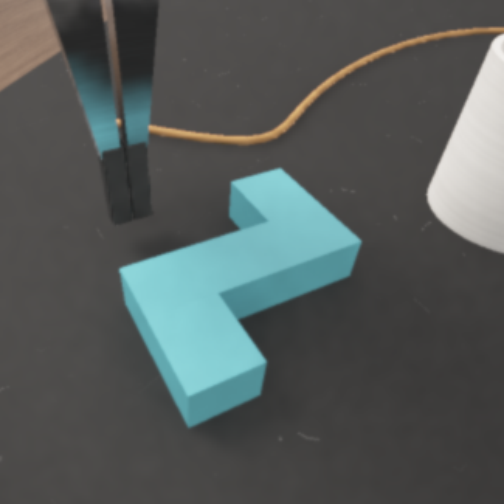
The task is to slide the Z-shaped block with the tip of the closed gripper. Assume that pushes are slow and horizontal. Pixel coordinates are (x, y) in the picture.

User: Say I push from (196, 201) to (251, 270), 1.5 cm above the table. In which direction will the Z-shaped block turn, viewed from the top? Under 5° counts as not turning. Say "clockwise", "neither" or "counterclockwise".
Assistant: neither
